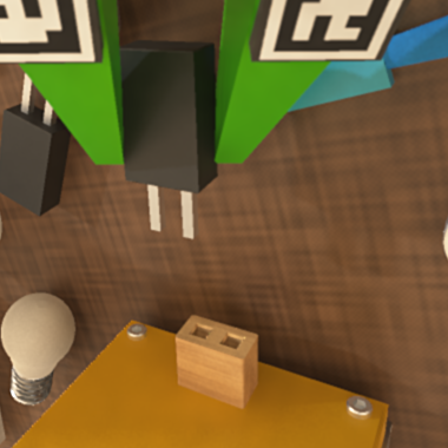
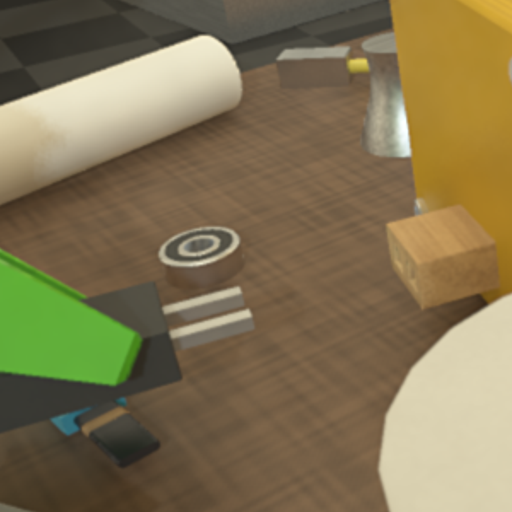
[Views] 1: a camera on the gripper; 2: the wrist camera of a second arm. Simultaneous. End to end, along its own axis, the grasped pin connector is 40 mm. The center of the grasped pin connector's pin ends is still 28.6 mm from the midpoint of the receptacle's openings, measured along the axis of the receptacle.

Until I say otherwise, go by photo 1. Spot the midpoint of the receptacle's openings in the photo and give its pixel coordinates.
[216, 335]
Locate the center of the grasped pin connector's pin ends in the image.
[174, 231]
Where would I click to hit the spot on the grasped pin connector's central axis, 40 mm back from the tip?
[163, 46]
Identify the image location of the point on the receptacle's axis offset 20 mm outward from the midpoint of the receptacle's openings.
[214, 263]
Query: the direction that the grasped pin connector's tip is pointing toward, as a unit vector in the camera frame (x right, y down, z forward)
[0.07, 0.92, 0.38]
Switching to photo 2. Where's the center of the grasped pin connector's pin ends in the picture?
[246, 307]
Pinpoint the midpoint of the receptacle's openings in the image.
[404, 265]
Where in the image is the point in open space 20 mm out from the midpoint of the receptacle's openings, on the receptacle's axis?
[293, 296]
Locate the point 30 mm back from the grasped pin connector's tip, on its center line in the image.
[50, 361]
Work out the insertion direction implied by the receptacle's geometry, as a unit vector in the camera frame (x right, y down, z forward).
[0.91, -0.26, 0.31]
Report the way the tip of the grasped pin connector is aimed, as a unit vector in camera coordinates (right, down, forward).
[0.91, -0.26, 0.32]
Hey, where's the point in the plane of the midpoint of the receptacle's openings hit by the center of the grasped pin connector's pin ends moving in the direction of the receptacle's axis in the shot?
[414, 261]
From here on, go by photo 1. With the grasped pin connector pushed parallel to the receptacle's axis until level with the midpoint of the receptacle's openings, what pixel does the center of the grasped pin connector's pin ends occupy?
[180, 338]
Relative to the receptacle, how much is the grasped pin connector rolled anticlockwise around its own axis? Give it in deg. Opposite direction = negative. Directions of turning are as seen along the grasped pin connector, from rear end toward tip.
0
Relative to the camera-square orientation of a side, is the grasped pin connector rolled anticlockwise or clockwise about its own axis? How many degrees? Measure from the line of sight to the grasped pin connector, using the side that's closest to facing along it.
Clockwise, 30°
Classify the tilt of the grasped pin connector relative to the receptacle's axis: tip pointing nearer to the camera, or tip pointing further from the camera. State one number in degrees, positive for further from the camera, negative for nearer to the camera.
0
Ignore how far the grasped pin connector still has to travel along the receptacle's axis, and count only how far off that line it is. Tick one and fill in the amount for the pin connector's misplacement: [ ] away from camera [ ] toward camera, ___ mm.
Toward camera, 1 mm
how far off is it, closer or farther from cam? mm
closer, 1 mm
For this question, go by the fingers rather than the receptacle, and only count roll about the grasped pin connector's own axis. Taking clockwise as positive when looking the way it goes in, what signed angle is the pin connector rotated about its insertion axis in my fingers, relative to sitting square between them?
31°
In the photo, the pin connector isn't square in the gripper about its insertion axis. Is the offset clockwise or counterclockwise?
Clockwise
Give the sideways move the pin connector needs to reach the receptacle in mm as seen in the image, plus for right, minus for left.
+9 mm
